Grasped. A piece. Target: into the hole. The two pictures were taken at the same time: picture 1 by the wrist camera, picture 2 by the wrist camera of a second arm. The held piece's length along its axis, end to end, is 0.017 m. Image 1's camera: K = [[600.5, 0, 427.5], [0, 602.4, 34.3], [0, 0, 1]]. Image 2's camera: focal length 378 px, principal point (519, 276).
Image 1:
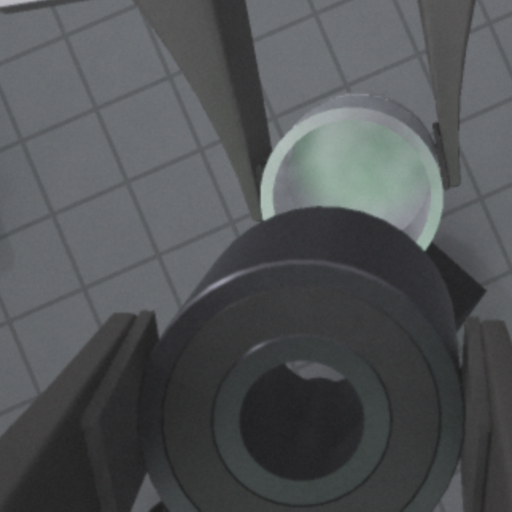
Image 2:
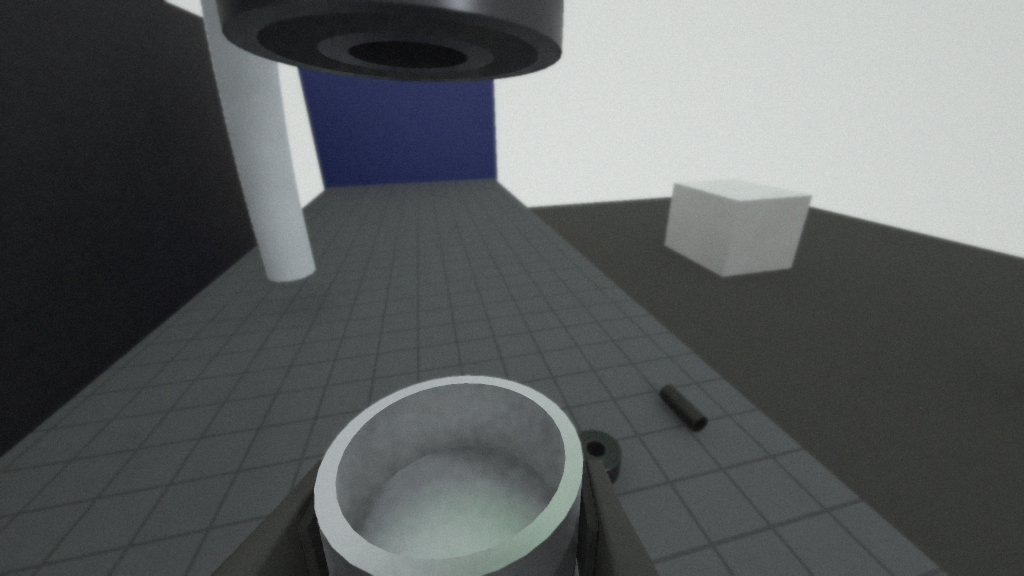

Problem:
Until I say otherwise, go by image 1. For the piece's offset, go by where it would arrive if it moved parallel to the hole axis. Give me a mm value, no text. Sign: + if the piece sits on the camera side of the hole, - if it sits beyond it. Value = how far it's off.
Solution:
1.4
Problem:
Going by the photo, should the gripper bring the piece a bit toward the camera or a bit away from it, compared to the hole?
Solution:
A bit away from the camera, 1.4 mm.
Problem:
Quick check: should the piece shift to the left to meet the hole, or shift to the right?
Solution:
It should shift to the left.
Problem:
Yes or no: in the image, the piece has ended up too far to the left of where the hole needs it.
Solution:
No
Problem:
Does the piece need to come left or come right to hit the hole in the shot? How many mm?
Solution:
Left, 2.0 mm
